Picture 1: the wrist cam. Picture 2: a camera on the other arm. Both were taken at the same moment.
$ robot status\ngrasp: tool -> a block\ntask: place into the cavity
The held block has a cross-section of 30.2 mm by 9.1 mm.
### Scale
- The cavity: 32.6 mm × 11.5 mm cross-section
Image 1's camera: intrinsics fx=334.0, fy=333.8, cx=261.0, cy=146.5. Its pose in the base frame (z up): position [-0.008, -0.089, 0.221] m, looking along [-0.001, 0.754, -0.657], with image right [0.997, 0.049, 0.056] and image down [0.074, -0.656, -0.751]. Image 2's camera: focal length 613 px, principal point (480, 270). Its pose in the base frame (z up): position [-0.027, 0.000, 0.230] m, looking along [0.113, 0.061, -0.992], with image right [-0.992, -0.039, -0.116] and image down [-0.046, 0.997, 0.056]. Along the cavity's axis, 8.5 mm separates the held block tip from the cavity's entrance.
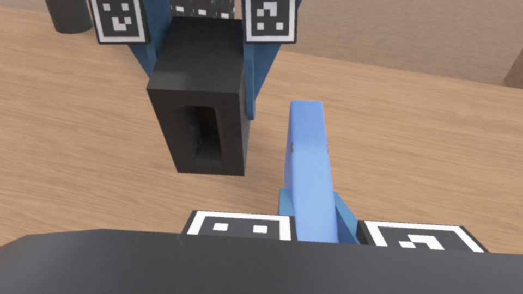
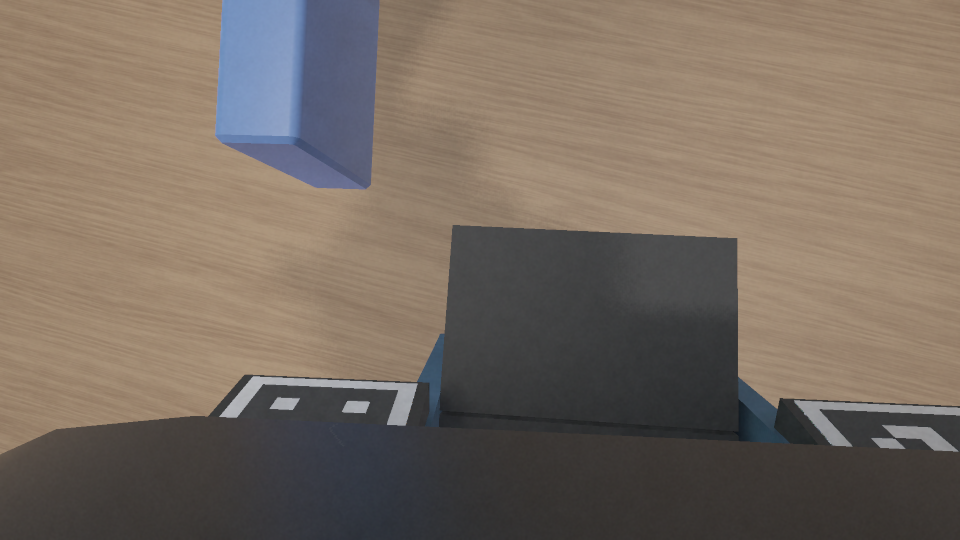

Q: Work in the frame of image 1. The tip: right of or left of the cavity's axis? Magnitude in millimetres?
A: Right, 33 mm

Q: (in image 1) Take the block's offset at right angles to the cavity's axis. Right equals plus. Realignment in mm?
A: -33 mm

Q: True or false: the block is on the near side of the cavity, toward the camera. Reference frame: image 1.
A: True

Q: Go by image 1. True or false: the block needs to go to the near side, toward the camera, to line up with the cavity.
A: False

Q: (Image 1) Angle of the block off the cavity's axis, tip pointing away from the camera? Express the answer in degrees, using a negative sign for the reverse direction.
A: 8

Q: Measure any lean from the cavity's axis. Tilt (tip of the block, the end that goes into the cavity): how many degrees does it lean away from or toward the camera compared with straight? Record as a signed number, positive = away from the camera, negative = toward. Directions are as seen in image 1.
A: 8°

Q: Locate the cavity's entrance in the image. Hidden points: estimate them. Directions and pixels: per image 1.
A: (203, 139)

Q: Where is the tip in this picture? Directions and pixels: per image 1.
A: (301, 137)

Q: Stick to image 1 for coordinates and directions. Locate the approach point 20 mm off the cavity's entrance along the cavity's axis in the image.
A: (193, 186)

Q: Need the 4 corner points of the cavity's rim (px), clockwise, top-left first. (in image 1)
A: (179, 109), (213, 110), (222, 164), (194, 162)

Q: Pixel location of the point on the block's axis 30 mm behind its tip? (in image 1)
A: (305, 219)

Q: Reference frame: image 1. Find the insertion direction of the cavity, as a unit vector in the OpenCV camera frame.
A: [0.06, -0.81, 0.58]

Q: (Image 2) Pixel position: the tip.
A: (306, 170)

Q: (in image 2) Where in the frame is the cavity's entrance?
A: (572, 271)

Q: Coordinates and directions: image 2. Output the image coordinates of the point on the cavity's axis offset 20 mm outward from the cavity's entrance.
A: (577, 139)

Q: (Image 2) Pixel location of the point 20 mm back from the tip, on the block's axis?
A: (314, 13)

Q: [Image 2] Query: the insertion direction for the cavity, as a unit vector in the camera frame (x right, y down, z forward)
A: [-0.06, 0.98, -0.17]

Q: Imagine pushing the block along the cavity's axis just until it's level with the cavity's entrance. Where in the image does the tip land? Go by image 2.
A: (299, 236)

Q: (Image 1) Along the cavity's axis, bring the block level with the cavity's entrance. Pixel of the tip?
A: (301, 116)

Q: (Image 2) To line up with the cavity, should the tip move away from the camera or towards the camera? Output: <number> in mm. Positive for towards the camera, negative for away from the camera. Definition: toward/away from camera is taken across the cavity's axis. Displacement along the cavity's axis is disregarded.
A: -11

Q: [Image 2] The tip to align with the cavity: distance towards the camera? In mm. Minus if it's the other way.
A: -11
